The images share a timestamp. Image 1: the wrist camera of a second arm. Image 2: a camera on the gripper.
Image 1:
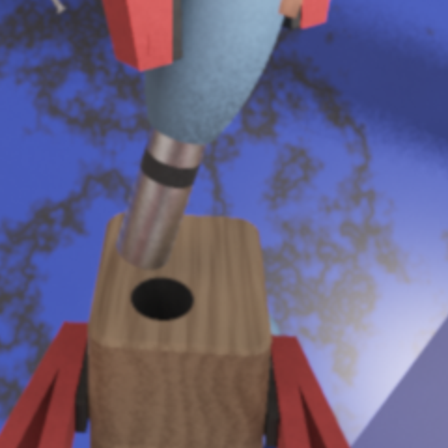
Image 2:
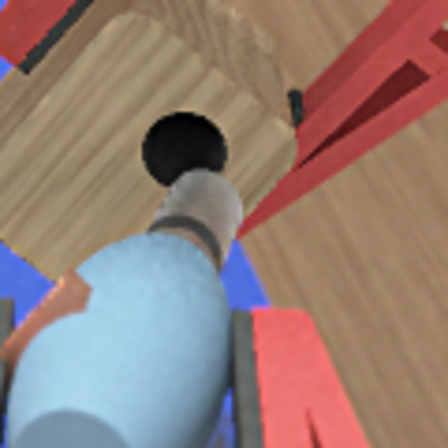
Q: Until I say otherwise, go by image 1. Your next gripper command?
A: Swing the held part's tail end 14 degrees left, pivoting on its tip. Shift the held part 2.4 mm right and 0.6 mm toward the camera. Then guide it straight in.
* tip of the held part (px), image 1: (142,252)
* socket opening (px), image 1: (162,298)
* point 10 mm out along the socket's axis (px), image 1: (163,225)
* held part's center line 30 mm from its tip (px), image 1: (216,15)
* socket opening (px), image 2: (184,152)
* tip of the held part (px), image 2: (205,206)
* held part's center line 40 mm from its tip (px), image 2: (91,442)
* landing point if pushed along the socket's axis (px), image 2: (202,172)
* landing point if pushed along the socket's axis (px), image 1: (141,294)
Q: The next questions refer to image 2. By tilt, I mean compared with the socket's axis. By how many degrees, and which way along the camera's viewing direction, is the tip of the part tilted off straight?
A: 9° away from the camera
